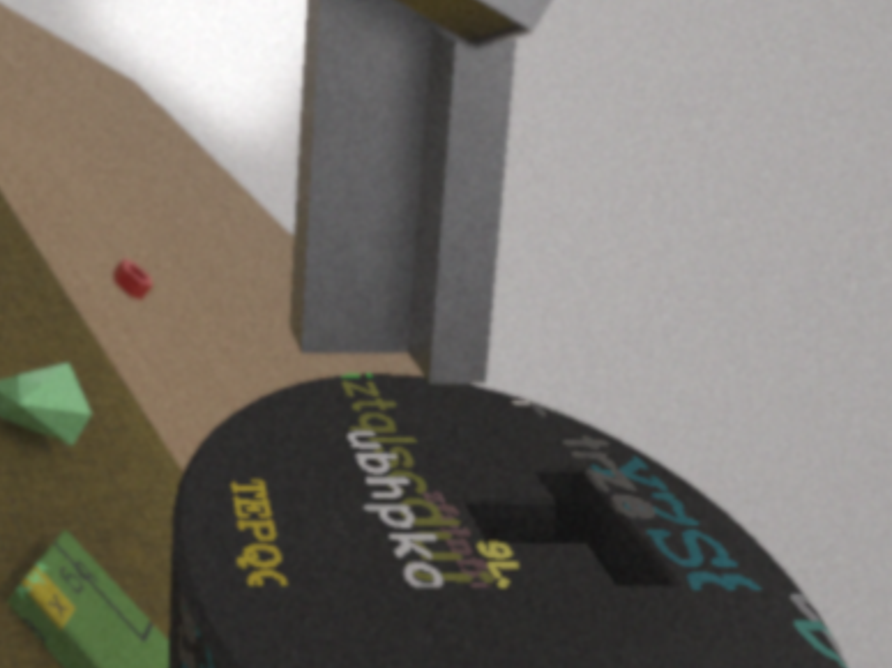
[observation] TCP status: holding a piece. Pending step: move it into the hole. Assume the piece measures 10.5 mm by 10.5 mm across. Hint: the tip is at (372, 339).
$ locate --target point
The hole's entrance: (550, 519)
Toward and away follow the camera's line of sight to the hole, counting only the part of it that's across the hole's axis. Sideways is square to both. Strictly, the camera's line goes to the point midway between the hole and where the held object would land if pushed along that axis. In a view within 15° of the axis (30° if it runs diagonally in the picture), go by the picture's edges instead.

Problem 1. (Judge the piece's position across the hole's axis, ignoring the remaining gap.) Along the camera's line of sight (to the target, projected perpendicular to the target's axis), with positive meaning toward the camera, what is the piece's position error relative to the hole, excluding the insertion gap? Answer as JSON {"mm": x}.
{"mm": 8}
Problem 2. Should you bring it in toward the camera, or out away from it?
Out away from it
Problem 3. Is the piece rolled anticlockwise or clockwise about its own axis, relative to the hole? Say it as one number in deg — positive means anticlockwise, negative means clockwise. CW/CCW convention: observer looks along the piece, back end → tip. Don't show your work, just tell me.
2
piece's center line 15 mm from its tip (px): (387, 121)
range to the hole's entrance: 7.3 cm
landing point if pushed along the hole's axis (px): (359, 536)
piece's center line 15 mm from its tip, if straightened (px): (387, 121)
